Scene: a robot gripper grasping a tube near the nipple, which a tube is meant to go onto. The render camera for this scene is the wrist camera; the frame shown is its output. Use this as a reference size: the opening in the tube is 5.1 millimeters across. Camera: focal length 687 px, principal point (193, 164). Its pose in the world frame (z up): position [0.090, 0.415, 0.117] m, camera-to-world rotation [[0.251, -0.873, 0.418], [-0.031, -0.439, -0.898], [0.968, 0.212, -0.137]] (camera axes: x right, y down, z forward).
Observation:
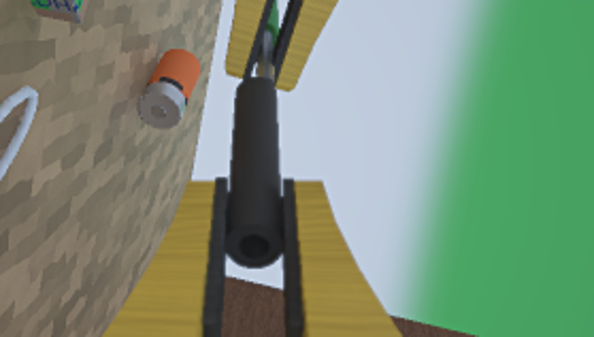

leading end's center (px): (256, 94)
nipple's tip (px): (265, 82)
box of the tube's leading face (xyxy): [235, 75, 277, 113]
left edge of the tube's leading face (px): (235, 95)
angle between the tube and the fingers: 0°
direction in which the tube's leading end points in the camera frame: [0.08, -0.55, 0.83]
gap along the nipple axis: 6.6 mm
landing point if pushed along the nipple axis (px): (256, 81)
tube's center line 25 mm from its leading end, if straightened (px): (255, 153)
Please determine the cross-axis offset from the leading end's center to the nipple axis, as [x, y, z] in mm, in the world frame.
[0.4, 0.0, 2.1]
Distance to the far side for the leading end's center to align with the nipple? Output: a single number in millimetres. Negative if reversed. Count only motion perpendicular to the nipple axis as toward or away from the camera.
0.1
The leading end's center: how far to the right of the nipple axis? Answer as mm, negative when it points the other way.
-2.1
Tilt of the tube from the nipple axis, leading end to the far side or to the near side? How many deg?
0°
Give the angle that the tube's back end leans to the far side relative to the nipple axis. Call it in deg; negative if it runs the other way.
0
